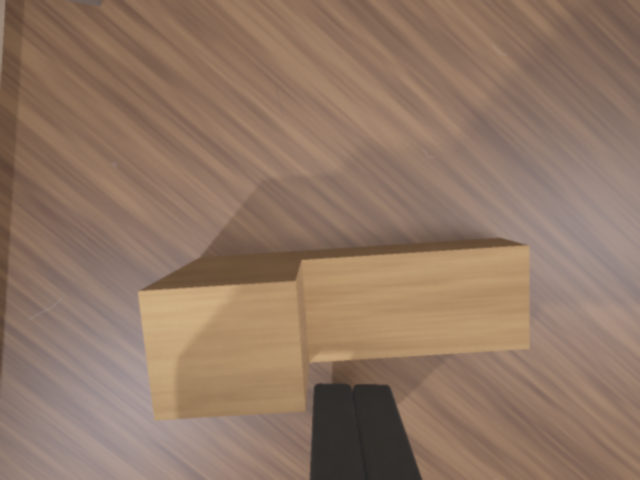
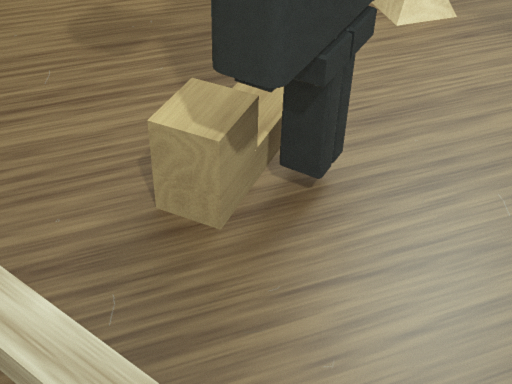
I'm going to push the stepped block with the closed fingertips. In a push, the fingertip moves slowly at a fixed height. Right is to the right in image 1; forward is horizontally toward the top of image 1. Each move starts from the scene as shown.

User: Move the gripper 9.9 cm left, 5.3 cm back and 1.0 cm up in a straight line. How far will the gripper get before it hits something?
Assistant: All the way

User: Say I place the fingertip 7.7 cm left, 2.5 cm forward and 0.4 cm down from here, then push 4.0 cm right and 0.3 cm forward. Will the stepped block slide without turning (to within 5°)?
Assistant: Yes.

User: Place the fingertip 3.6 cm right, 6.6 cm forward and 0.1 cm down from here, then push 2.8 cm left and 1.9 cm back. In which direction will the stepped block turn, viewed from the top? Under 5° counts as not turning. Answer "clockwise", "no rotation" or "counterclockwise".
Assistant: clockwise

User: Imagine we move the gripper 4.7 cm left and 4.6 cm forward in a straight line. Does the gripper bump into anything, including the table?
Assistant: Yes

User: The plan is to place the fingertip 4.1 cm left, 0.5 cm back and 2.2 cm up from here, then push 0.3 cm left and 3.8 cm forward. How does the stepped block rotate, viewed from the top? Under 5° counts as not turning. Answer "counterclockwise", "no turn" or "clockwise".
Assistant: clockwise

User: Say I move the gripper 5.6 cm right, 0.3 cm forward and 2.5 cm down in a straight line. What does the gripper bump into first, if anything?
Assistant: The table

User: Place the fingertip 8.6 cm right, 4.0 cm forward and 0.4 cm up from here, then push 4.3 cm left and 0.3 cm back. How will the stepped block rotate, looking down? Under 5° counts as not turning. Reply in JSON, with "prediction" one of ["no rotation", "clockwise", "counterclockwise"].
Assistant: {"prediction": "no rotation"}

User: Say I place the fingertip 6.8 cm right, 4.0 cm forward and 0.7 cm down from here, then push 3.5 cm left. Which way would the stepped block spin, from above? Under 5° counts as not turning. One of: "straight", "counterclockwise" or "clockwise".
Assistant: straight
